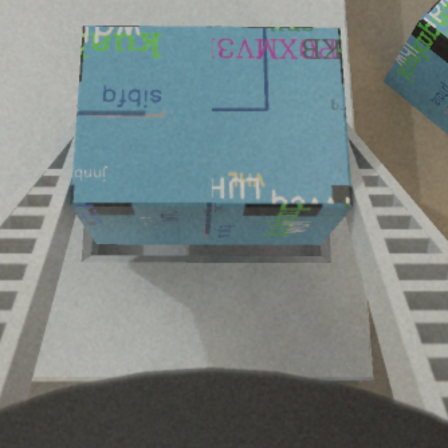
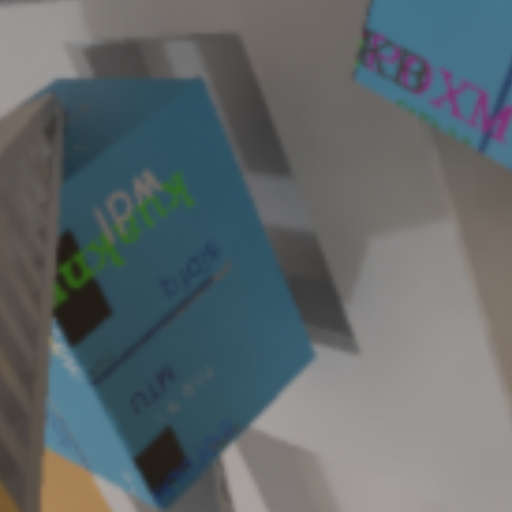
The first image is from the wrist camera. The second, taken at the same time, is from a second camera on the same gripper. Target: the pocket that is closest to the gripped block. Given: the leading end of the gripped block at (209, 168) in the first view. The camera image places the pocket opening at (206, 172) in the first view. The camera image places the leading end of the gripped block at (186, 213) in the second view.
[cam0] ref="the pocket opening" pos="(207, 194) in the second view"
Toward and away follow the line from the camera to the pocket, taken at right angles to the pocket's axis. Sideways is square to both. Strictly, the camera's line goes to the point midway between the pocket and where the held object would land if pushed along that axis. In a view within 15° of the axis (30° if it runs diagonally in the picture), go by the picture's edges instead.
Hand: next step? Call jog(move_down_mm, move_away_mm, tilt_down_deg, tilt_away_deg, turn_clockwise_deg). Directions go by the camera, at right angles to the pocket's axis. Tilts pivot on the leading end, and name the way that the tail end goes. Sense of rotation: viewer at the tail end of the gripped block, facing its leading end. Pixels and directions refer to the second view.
jog(-0.1, 1.0, 0, 0, 0)

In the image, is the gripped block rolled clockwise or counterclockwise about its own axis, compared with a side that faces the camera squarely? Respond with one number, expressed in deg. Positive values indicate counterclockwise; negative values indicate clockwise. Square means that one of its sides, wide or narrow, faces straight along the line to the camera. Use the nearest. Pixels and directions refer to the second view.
-30.0
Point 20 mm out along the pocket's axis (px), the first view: (208, 146)
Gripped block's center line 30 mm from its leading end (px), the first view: (211, 125)
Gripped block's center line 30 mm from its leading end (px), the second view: (58, 321)
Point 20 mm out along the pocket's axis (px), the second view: (126, 262)
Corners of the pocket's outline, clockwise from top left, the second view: (72, 51), (233, 44), (349, 345), (189, 300)
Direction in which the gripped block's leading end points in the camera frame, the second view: [0.70, -0.58, 0.42]
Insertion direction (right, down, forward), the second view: [0.70, -0.58, 0.42]
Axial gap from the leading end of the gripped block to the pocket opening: 6.1 mm
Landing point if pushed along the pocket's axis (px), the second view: (210, 193)
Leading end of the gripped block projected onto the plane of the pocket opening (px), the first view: (208, 175)
